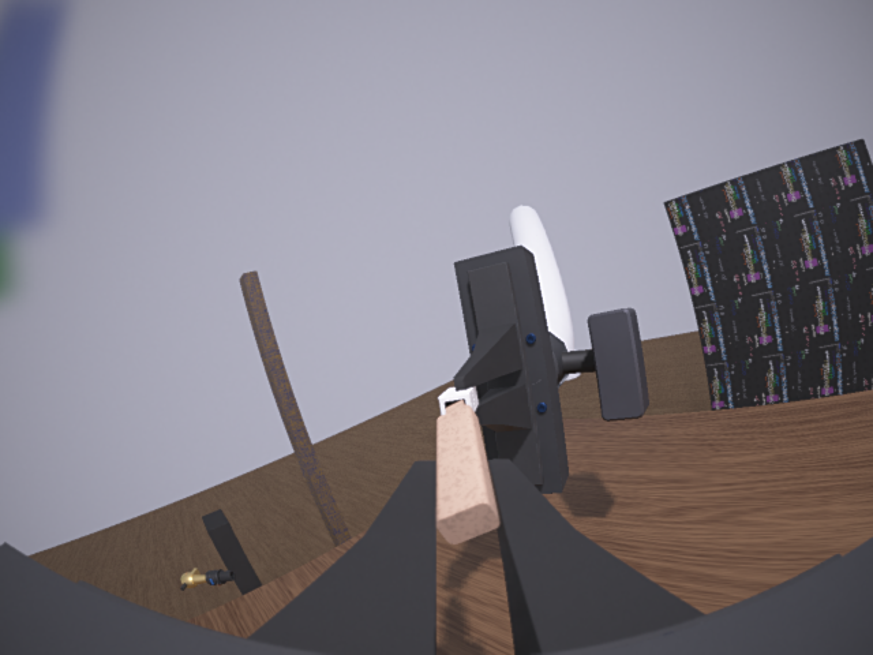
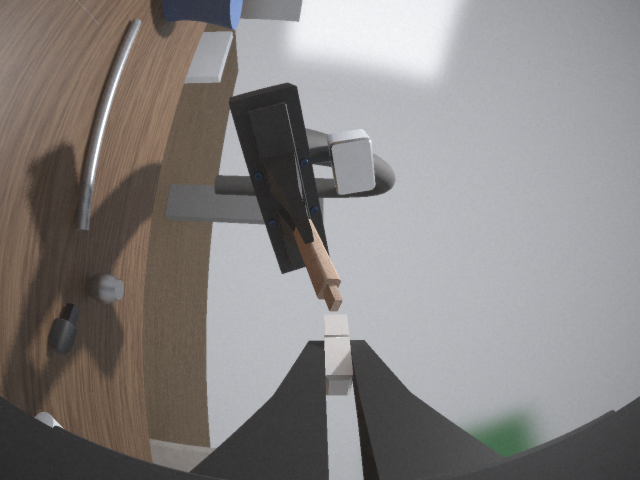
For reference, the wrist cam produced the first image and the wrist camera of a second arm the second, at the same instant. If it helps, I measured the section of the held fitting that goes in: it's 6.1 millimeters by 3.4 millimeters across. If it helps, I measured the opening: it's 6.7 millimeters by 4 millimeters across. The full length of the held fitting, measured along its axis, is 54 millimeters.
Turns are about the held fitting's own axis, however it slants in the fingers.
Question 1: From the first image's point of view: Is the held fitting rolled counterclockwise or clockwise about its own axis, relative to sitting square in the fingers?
Counterclockwise

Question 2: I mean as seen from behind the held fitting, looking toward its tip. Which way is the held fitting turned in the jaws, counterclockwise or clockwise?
Counterclockwise
